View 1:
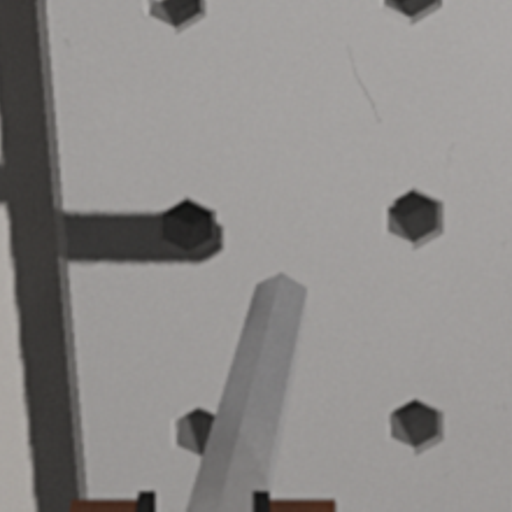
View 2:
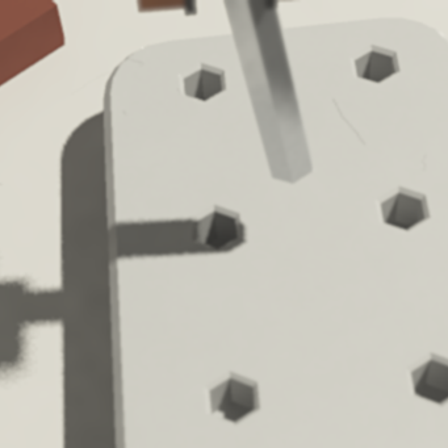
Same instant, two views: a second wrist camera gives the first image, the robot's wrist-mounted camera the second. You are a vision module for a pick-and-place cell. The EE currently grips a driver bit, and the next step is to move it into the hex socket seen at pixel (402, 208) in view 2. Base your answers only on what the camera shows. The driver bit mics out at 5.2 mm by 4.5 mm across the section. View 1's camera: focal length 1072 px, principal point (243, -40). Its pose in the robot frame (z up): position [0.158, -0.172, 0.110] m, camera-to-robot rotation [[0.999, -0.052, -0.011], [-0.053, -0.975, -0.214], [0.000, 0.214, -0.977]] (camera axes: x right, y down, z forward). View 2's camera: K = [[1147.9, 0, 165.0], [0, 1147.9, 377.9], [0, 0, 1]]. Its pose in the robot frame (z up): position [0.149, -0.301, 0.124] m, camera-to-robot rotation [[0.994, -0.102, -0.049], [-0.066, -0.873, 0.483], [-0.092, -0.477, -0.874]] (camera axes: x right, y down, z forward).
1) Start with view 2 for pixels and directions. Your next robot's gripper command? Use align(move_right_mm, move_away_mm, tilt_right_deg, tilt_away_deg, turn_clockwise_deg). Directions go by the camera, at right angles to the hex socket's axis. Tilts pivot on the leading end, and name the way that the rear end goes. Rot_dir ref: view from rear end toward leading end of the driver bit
align(12.7, 3.9, 9, 0, -2)
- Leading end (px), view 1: (282, 298)
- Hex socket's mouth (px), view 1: (413, 219)
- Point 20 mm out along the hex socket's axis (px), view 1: (452, 332)
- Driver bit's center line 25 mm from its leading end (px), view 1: (233, 488)
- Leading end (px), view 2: (292, 167)
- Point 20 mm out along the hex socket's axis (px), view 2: (420, 89)
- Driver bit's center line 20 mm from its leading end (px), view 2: (258, 31)
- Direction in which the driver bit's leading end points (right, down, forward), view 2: [0.25, 0.48, 0.84]
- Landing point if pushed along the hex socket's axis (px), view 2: (291, 229)
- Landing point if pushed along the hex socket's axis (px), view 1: (277, 237)
